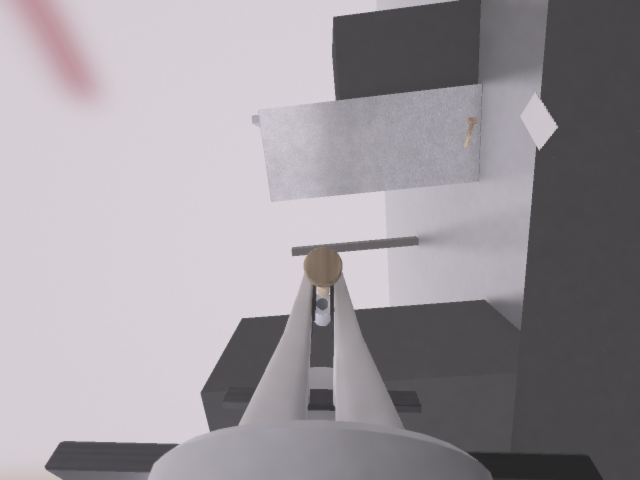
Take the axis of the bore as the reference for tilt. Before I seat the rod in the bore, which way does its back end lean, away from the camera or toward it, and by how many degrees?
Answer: Toward the camera, by 8 degrees.
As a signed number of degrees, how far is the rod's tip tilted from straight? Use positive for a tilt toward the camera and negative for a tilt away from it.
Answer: -8°
